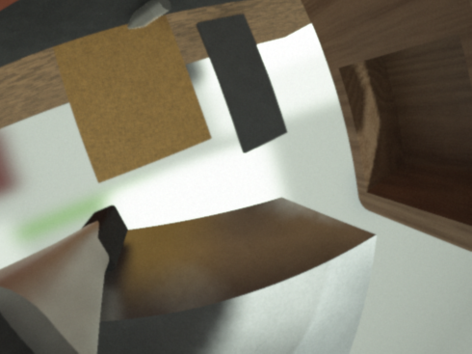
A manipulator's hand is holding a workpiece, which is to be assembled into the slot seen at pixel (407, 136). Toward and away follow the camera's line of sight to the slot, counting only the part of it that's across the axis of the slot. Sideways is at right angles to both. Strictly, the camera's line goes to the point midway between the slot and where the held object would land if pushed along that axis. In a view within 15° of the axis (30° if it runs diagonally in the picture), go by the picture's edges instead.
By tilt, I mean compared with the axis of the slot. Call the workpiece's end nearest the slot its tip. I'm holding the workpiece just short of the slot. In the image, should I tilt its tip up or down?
Up

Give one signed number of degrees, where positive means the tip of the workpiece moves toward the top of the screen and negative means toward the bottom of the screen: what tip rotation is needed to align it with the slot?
6.3

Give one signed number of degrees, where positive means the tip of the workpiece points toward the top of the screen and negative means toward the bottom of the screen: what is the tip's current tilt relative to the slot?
-6.3

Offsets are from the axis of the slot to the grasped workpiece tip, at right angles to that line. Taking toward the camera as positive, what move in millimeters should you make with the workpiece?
40 mm

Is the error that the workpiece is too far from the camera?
Yes

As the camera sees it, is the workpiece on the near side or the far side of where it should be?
the far side

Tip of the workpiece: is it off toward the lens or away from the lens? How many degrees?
Away from the lens, 11.4°

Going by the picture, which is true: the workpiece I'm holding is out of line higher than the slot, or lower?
lower
